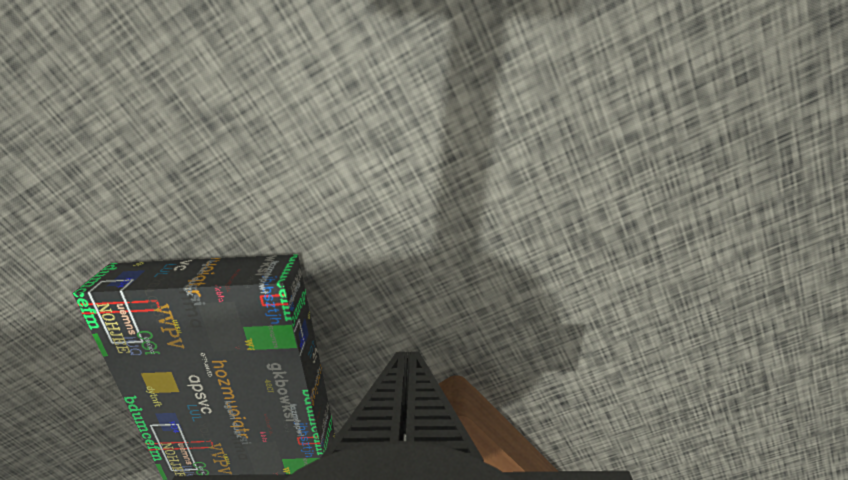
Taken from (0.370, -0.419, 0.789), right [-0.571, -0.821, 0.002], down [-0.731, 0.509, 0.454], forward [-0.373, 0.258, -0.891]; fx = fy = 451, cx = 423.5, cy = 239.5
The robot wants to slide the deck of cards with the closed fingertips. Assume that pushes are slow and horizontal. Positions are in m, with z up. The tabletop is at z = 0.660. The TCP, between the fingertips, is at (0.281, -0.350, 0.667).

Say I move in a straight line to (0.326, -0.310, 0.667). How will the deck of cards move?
It slides, and turns counterclockwise by about 20° (seen from above).

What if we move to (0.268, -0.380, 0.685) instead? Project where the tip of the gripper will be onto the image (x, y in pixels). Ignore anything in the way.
(507, 392)

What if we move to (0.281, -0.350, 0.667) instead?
(406, 366)
